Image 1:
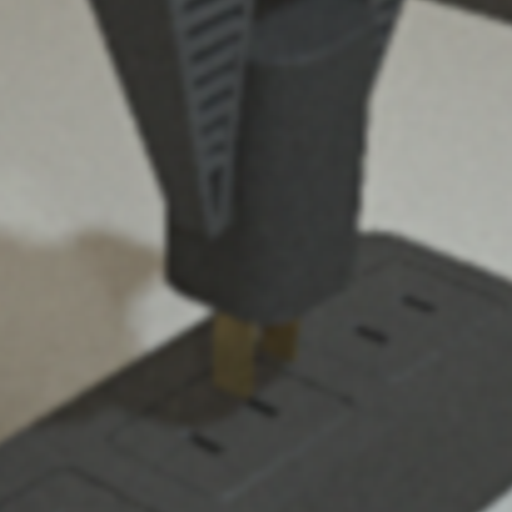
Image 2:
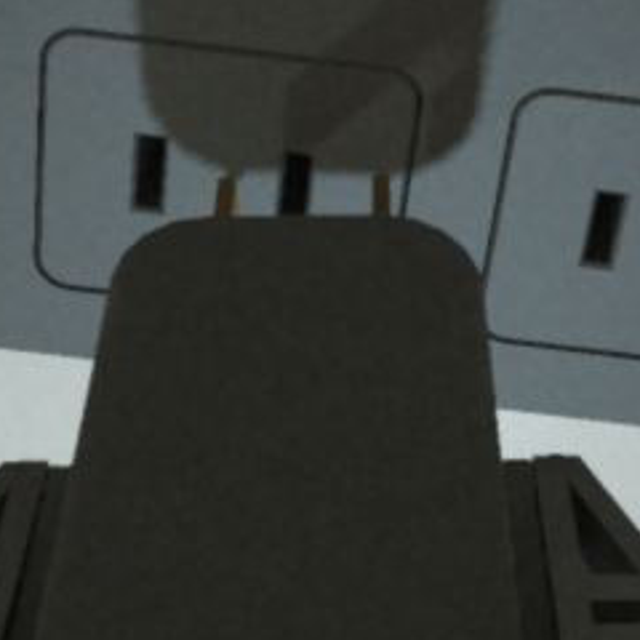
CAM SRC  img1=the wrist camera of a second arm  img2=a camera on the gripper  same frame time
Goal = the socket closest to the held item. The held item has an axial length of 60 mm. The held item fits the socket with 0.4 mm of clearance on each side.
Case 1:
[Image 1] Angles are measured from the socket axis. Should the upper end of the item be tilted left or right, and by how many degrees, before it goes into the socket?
Left, 5 degrees
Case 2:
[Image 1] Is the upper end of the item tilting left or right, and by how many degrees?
Right, 5 degrees
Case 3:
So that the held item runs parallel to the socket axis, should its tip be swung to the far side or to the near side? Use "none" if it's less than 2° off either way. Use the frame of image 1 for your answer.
none
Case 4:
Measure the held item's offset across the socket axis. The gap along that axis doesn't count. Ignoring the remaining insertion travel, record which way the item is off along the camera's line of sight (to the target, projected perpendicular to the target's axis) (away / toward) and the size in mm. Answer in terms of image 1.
Away, 6 mm
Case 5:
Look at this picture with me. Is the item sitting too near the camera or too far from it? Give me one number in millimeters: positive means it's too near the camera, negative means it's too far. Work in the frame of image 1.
-6 mm
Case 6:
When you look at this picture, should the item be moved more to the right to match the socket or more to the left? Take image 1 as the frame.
left
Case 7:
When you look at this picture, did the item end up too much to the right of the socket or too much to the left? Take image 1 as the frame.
right
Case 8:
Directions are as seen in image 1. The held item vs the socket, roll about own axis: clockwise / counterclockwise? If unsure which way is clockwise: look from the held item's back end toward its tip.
counterclockwise
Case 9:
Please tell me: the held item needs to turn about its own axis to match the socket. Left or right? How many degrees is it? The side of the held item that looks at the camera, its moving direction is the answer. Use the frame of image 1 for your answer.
8° left
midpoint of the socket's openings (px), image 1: (231, 422)
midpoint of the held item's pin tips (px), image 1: (255, 373)
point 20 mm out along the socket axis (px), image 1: (225, 311)
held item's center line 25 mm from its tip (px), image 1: (263, 233)
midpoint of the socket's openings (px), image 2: (222, 183)
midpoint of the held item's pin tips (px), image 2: (305, 205)
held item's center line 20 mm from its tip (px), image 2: (298, 357)
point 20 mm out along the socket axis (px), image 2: (192, 310)
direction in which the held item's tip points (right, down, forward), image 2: [0.00, -0.54, 0.84]
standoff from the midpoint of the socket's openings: 5 mm
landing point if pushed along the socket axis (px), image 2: (308, 178)
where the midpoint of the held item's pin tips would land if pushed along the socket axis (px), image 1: (257, 397)
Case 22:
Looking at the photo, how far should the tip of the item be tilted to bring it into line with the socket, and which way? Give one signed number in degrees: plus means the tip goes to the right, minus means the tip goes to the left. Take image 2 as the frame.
3°
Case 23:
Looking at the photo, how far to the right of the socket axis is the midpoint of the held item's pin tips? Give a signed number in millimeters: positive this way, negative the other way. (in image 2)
7
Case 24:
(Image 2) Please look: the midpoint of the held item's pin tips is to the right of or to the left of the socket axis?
right
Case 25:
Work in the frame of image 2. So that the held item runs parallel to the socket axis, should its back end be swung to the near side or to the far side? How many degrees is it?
4° to the near side
